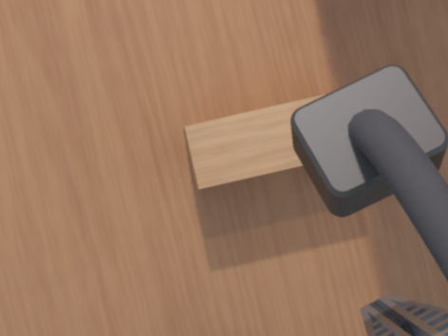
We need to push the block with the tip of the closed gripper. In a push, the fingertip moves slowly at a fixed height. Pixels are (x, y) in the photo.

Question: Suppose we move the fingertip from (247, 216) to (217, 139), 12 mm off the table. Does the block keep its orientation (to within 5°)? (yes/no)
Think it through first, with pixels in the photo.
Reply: In the photo, it goes mostly up.
The center of mass is at (269, 140).
The push's line passes left of the center of mass.
Pushing up, left of the center of mass, turns it clockwise.
Answer: no
